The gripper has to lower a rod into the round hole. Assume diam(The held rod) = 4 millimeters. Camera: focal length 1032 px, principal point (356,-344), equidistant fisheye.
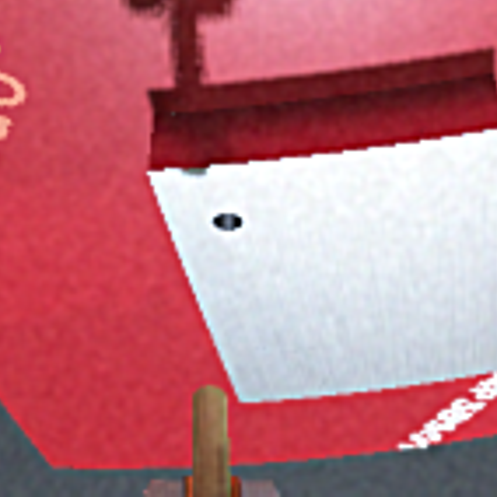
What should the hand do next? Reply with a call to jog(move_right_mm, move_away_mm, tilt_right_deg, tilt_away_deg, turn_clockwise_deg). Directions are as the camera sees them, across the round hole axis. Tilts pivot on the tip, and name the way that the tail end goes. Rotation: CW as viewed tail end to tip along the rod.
jog(2.3, -1.7, -1, 23, 0)
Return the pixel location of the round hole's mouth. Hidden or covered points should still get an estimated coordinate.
(227,221)
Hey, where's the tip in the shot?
(209,397)
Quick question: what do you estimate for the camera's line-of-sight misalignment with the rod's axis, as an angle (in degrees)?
40.0
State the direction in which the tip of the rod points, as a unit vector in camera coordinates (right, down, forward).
[-0.13, 0.02, 0.99]
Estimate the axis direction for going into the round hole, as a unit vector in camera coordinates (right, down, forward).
[-0.09, -0.37, 0.93]
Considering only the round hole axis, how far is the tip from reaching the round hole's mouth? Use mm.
27.1 mm
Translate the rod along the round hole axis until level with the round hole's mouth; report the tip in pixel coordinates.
(210,228)
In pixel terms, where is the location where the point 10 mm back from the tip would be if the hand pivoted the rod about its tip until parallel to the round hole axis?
(210,469)
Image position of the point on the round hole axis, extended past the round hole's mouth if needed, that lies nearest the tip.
(229,391)
